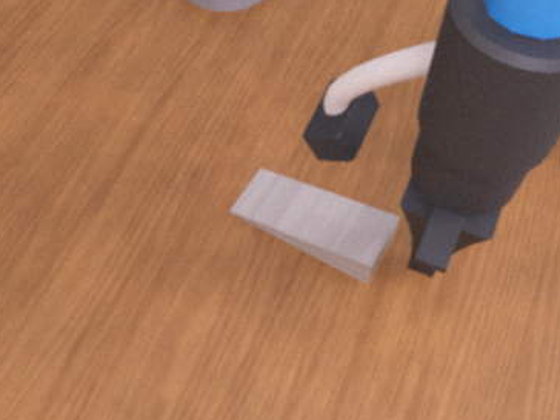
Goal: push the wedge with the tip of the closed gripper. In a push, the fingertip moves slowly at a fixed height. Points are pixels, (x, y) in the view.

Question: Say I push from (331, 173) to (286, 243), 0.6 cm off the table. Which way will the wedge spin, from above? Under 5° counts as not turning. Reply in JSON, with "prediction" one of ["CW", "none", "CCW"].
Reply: {"prediction": "CCW"}
